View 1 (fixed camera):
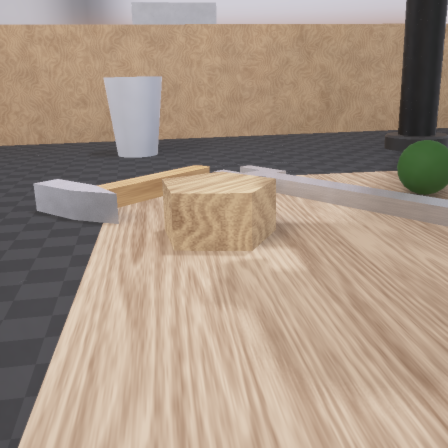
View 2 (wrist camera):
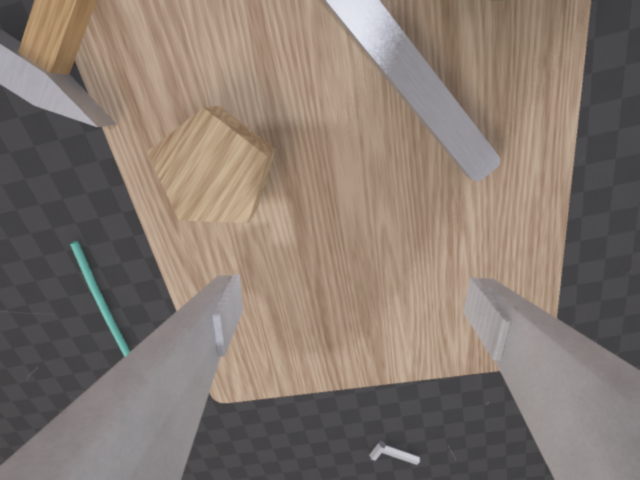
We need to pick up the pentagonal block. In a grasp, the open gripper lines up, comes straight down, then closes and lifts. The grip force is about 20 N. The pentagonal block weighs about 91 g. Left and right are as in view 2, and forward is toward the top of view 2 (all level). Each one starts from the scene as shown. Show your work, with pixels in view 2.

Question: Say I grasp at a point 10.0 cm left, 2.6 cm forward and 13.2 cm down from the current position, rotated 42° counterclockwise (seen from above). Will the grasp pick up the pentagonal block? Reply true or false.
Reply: Open fingertips: (159, 194) and (235, 116)
Their height above the table: 2.5 cm
Way in: clear.
The fingers overlap it by 1.2 cm from their tips.
Width at the pads: 6.6 cm
Once gripped, the pads press on it about 20° from head-on.
Weight: about 91 g
Center of mass: (217, 168), 1.4 cm horizontally from the middle of where it's gripped
The pads can hold that.
Answer: true

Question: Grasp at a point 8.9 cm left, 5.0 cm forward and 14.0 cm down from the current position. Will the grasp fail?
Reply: Open fingertips: (153, 120) and (269, 120)
Their height above the table: 1.6 cm
Way in: clear.
The fingers overlap it by 2.0 cm from their tips.
They meet a corner or a slope.
That's too steep for friction to hold.
Answer: Yes

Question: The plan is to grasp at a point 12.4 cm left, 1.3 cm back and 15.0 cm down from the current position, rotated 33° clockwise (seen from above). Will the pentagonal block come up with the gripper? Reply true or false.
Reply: Open fingertips: (133, 176) and (226, 230)
Their height above the table: 0.7 cm
Way in: clear.
The fingers overlap it by 3.0 cm from their tips.
They meet a corner or a slope.
That's too steep for friction to hold.
Answer: false

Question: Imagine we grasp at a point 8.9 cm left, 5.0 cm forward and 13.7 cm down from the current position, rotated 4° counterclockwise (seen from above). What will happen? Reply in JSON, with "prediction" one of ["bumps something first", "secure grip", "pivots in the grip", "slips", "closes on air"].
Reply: Open fingertips: (152, 125) and (267, 116)
Their height above the table: 1.9 cm
Way in: clear.
The fingers overlap it by 1.7 cm from their tips.
They meet a corner or a slope.
That's too steep for friction to hold.
Answer: {"prediction": "slips"}

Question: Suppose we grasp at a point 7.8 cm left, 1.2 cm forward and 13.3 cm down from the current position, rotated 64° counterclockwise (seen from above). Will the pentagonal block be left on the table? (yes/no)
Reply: Open fingertips: (211, 224) and (252, 124)
Their height above the table: 2.3 cm
Way in: clear.
The fingers overlap it by 1.3 cm from their tips.
Width at the pads: 6.7 cm
Once gripped, the pads press on it about 20° from head-on.
Weight: about 91 g
Center of mass: (217, 168), 1.2 cm horizontally from the middle of where it's gripped
The pads can hold that.
Answer: no
